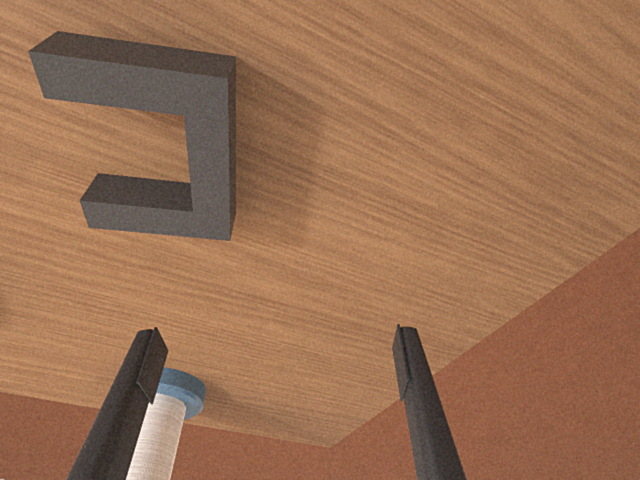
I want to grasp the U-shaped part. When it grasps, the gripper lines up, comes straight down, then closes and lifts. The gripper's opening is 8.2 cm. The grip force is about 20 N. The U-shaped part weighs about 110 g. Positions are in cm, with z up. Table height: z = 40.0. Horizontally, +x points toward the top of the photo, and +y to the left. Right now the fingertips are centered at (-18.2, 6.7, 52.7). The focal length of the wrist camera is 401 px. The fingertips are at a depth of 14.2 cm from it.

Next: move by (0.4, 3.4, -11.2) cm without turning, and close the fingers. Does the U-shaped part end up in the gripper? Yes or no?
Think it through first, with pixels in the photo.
Open fingertips: (154, 157) and (304, 156)
Their height above the table: 1.5 cm
Way in: clear.
The fingers overlap it by 1.2 cm from their tips.
Width at the pads: 2.1 cm
Once gripped, the pads press on it head-on.
Weight: about 110 g
Center of mass: (171, 152), 2.3 cm horizontally from the middle of where it's gripped
The pads can hold that.
Answer: Yes

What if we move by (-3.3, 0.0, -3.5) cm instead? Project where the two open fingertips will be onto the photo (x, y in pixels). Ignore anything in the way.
(202, 312) and (374, 310)

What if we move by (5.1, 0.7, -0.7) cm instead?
(93, 216) and (387, 213)

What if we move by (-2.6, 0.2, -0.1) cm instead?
(177, 371) and (381, 369)

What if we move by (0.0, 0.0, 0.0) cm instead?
(163, 339) and (394, 336)
